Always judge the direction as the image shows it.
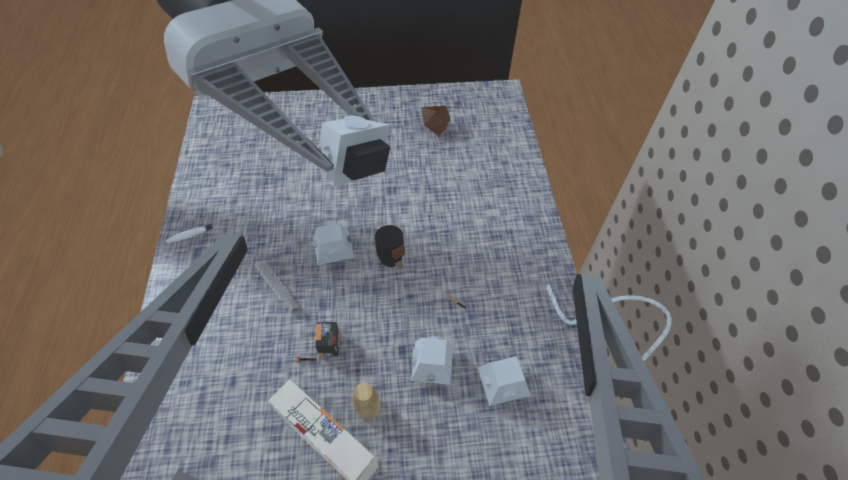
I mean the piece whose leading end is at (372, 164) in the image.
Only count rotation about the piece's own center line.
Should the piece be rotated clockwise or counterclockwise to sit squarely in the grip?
Counterclockwise
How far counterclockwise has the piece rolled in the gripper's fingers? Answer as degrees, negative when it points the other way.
-12.7
